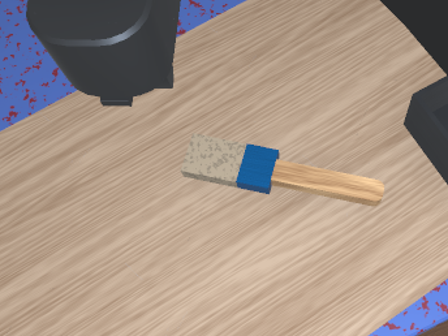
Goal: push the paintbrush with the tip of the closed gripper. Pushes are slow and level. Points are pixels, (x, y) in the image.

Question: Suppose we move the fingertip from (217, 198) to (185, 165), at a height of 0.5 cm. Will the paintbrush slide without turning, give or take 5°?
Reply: No
